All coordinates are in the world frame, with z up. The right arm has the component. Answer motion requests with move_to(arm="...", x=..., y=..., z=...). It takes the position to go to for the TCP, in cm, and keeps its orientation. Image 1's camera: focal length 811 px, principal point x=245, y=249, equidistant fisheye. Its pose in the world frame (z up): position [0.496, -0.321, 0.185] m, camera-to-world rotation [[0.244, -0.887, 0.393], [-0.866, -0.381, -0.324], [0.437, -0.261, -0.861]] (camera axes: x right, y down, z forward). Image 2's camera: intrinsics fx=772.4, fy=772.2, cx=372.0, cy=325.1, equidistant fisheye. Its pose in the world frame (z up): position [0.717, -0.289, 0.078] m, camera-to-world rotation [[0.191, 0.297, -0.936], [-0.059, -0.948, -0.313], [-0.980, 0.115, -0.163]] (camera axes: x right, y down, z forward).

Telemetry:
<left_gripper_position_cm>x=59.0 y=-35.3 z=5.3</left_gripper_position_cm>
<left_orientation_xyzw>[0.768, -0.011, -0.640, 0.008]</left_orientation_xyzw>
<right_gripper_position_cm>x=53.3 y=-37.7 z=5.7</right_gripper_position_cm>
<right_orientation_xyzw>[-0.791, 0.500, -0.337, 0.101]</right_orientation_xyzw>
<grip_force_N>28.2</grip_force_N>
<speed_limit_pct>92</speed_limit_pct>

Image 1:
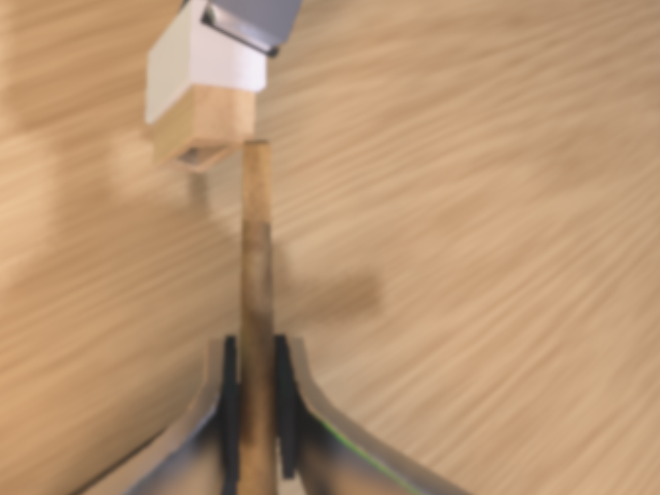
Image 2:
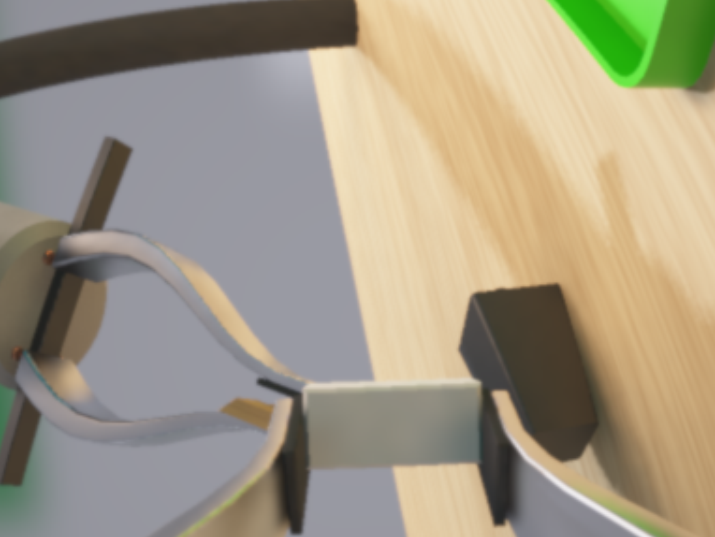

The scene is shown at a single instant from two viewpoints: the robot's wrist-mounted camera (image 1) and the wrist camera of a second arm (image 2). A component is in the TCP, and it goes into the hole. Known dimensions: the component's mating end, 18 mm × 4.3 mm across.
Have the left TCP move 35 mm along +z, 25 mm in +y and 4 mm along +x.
move_to(arm="left", x=59.4, y=-32.8, z=8.8)
